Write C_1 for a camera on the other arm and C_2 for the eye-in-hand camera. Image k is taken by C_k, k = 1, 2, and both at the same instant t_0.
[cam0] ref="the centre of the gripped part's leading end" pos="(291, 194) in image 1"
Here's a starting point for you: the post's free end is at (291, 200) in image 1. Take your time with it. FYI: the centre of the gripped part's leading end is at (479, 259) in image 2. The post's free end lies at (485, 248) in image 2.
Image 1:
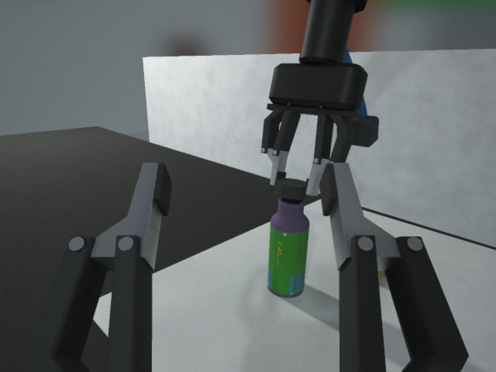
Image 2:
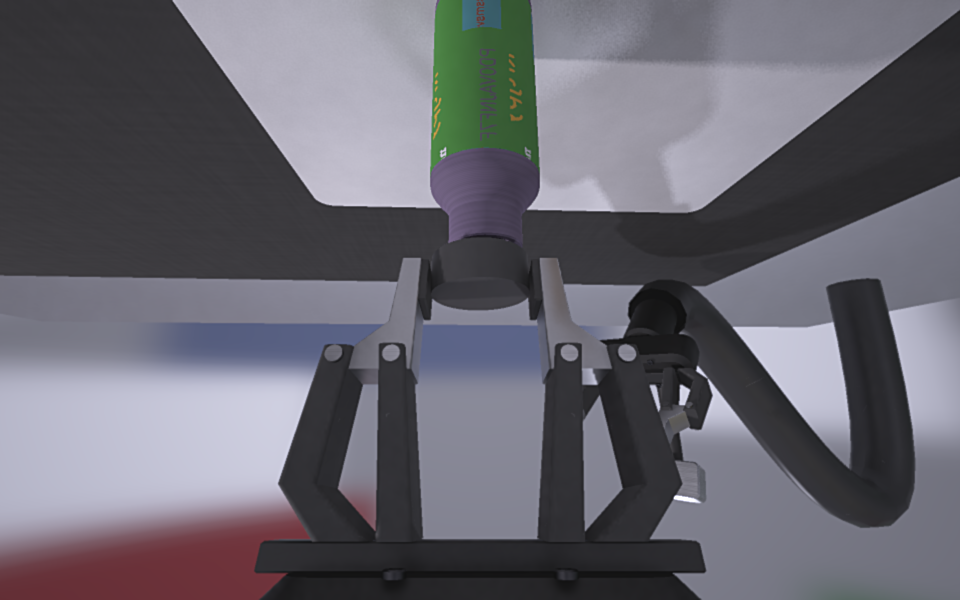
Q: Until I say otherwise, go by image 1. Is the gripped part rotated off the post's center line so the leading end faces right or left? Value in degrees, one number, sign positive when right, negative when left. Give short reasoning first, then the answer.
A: Leading end at (291, 194)
10 mm back along its center line: (292, 185)
If it were straight, that would be at (292, 185)
The difference has a component of 0.6 px right
At about 1.03 px/mm, that's 0.6 / 1.03 = 0.6 mm
Its tail end leans asin(0.6 / 10) = 3° that way, so its leading end points left
So: -3
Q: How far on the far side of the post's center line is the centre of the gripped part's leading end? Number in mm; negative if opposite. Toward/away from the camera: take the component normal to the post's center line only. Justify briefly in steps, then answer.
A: Image 1: leading end at (291, 194), post at (291, 200)
Image 2: leading end at (479, 259), post at (485, 248)
Let g be the gap along the axis, d the offset away from image 1's camera, and s the offset to the right in image 1
s ≈ -0.4 mm
In image 1 it looks 5.6 mm out along the axis: 0.93 g + 0.36 d = 5.6
In image 2 it looks 3.5 mm out along the axis: 0.93 g - 0.31 d - 0.19 s = 3.5
Solving: g = 4.8 mm, d = 3.2 mm
So: 3.2
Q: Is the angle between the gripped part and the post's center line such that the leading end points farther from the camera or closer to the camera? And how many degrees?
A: 4° closer
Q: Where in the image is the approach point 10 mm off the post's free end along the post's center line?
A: (292, 190)
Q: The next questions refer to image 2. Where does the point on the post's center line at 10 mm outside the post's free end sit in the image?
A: (485, 276)
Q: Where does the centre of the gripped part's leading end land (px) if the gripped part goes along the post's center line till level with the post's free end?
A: (479, 246)
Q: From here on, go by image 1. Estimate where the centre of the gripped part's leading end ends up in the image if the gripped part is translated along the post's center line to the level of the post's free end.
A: (291, 199)
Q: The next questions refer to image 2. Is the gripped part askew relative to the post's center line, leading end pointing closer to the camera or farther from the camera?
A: Farther
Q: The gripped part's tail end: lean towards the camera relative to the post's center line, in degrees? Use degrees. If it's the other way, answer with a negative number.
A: 5
